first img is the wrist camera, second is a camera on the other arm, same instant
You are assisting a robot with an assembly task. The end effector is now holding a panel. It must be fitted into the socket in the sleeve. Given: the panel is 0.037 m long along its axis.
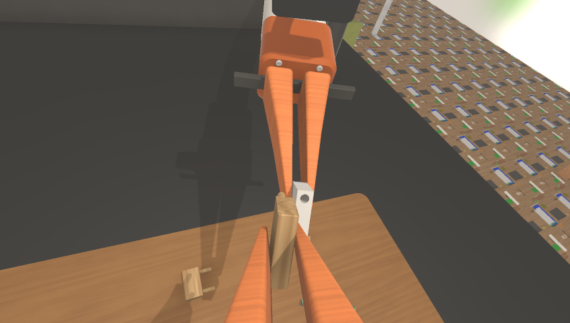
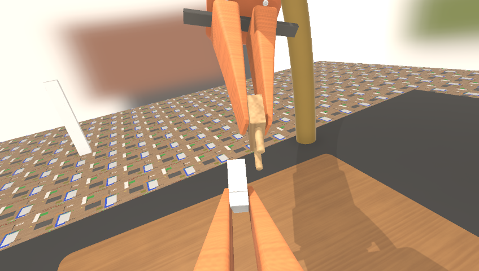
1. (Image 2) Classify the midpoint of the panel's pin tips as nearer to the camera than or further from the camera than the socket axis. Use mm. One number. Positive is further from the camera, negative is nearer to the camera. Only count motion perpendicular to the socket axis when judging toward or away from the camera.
-1.2
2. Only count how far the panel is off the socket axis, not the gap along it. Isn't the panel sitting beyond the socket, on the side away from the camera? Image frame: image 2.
No
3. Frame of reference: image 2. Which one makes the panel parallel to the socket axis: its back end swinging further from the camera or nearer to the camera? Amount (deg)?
nearer, 7 deg
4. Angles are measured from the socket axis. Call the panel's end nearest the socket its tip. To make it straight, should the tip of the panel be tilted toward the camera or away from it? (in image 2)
The tip should be tilted 7° away from the camera.
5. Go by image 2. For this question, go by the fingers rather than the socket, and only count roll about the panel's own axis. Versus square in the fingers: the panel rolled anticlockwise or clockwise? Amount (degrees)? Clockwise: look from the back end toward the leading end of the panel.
clockwise, 12 deg
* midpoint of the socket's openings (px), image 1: (301, 219)
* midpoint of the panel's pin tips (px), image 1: (278, 216)
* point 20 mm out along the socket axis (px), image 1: (307, 233)
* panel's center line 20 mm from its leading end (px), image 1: (280, 234)
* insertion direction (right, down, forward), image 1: [-0.09, -0.13, 0.99]
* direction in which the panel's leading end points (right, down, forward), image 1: [-0.08, -0.25, 0.97]
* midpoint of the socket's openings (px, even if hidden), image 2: (237, 168)
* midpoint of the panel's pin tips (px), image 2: (260, 161)
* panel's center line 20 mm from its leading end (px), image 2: (256, 132)
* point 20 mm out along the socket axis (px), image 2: (235, 137)
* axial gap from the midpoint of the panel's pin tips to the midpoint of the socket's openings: 2.3 mm
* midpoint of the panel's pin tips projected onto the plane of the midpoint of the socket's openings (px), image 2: (260, 165)
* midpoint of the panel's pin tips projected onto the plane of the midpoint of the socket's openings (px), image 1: (278, 214)
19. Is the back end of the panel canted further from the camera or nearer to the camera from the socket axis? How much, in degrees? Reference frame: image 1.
further, 6 deg
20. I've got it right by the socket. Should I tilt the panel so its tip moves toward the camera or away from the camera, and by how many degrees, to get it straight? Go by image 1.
Tip away from the camera, 6°
